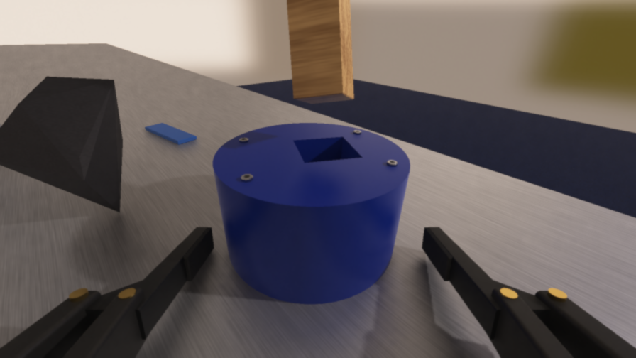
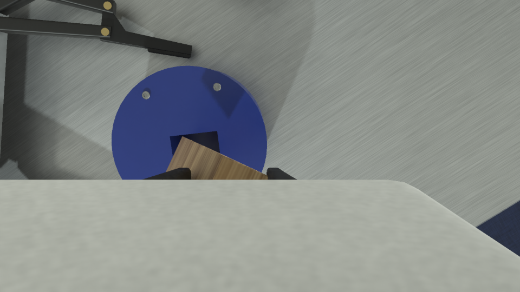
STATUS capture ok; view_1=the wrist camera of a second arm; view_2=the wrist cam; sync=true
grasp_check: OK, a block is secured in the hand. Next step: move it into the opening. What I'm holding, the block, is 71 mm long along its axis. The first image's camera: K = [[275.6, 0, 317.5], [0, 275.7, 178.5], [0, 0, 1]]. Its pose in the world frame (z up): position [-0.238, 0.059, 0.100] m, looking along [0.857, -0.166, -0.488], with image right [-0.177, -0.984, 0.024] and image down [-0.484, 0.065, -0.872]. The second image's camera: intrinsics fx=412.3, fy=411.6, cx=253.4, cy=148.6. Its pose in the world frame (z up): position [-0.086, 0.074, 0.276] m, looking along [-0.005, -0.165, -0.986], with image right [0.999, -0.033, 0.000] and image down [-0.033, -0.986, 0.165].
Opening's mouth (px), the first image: [325, 148]
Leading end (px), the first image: [325, 99]
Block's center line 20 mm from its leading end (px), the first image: [322, 51]
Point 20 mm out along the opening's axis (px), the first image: [327, 106]
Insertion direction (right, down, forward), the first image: [-0.02, 0.87, 0.49]
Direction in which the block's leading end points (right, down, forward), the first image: [0.06, 0.99, 0.15]
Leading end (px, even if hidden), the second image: [192, 163]
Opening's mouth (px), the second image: [196, 156]
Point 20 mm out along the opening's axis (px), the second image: [191, 164]
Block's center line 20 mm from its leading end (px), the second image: [201, 170]
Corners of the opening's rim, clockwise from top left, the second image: [169, 136], [217, 130], [223, 177], [176, 182]
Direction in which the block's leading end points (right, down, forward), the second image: [-0.36, -0.12, 0.92]
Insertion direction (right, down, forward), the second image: [0.00, -0.17, 0.99]
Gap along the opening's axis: 22.8 mm
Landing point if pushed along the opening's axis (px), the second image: [198, 155]
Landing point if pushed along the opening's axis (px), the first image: [323, 147]

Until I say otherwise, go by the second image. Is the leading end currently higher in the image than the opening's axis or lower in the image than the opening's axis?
Higher

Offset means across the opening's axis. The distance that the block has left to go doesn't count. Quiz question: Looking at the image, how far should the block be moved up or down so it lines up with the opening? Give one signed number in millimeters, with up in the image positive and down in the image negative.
-0.9 mm

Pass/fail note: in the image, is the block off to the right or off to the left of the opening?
Off to the right

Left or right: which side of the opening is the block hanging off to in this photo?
right

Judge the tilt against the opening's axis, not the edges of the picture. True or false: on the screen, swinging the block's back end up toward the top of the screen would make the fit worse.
True

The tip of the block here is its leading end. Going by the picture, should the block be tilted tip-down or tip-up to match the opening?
tip-up

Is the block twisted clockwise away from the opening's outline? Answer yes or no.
Yes

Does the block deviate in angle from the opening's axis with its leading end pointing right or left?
Left

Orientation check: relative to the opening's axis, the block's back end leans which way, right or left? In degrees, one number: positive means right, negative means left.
21.1

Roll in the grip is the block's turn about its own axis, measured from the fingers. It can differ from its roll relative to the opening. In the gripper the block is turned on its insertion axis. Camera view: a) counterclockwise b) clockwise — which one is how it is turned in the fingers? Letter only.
b

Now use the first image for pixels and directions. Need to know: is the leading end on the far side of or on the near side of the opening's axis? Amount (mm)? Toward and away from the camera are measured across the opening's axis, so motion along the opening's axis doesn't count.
0.7 mm to the far side
